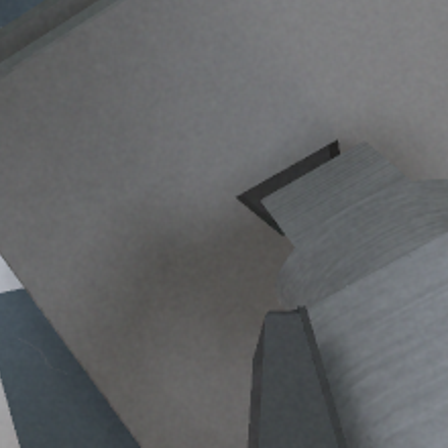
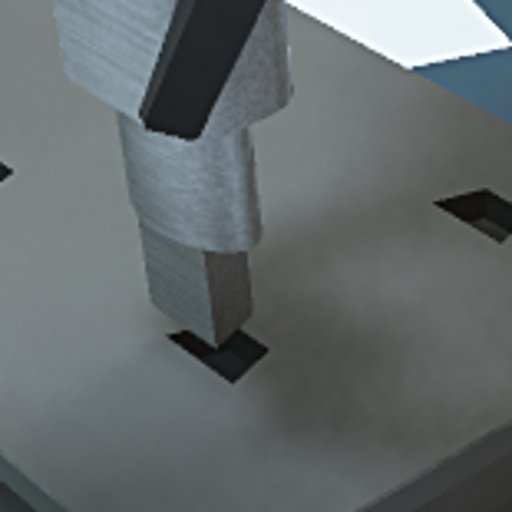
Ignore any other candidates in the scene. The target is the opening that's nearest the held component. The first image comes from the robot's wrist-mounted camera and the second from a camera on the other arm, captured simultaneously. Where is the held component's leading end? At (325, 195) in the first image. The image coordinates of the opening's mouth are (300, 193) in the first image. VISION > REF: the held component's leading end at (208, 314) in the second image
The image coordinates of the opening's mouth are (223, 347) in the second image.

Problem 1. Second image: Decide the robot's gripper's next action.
Tilt the held component's rear end 3° right, pivoting on its tip. Shift the held component 1.7 mm right and 1.6 mm closer to the camera. Then push it straight in.
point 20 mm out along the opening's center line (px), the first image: (353, 267)
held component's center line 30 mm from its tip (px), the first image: (428, 309)
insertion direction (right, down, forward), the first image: [0.00, -0.41, 0.91]
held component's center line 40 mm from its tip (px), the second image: (171, 35)
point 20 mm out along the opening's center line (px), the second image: (214, 217)
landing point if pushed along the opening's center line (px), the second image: (210, 340)
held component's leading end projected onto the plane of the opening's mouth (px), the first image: (315, 182)
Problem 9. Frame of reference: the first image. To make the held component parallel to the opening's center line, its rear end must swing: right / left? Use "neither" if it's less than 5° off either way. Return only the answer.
neither
